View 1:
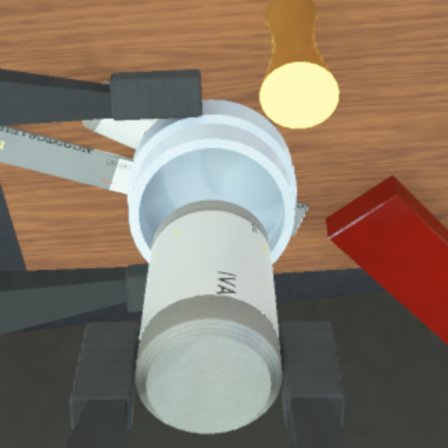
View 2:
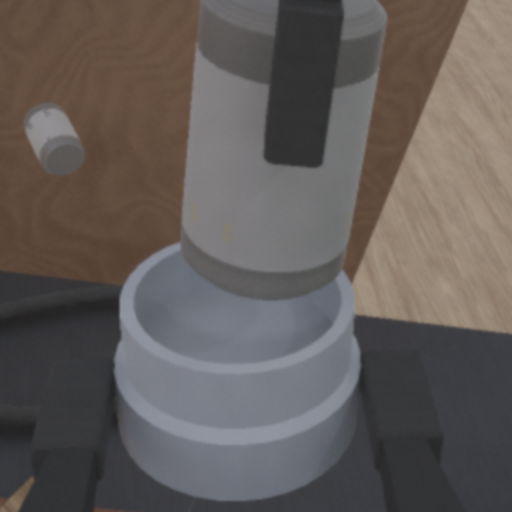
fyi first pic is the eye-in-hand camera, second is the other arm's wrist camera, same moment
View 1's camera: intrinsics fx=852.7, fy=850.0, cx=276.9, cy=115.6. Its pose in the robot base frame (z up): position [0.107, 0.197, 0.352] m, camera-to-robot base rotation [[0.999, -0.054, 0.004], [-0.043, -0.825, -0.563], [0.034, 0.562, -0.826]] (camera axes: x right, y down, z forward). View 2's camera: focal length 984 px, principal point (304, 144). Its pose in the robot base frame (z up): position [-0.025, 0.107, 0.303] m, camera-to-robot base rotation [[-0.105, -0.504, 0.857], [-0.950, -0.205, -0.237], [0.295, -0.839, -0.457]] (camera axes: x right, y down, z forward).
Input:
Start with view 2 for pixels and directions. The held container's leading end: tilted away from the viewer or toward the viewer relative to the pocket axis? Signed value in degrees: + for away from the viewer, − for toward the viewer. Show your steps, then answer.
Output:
If it were straight, the held container would be seen about 56° from end-on
It's seen about 56° from end-on
Its rear end leans 56 - 56 = 0°
Final answer: 0
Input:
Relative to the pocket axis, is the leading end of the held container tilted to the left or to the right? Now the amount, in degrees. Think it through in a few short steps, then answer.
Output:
Leading end at (261, 258)
10 mm back along its center line: (269, 201)
If it were straight, that would be at (262, 200)
The difference has a component of 7.0 px to the right
At about 6.94 px/mm, that's 7.0 / 6.94 = 1.0 mm
Its rear end leans asin(1.0 / 10) = 6° that way, so its leading end points to the left
Final answer: Left, 6°
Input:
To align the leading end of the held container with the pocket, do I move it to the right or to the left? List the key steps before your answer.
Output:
Leading end at (261, 258), pocket at (238, 295)
Gap along the axis ≈ 6.9 mm
Pushed straight in, it lands at (261, 296)
Its miss has a component of 23.3 px to the right
Scale that way ≈ 6.59 px/mm
Offset = 23.3 / 6.59 = 3.5 mm
Final answer: Left
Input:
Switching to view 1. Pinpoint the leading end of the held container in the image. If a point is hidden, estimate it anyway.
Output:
(211, 245)
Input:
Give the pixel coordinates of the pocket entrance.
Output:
(212, 216)
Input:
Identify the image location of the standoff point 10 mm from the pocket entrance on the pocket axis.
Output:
(212, 237)
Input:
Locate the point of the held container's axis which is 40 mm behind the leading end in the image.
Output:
(209, 377)
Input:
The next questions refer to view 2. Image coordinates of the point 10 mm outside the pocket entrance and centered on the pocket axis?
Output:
(237, 240)
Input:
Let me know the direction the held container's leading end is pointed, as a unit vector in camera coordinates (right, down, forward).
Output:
[-0.13, 0.88, 0.46]
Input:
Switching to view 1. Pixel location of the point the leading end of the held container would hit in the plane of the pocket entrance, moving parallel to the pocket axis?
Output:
(211, 230)
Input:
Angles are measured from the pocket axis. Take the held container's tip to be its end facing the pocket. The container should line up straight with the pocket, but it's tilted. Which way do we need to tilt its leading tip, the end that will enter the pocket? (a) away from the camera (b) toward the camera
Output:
a
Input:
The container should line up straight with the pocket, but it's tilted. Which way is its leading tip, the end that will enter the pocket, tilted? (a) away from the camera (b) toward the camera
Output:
b
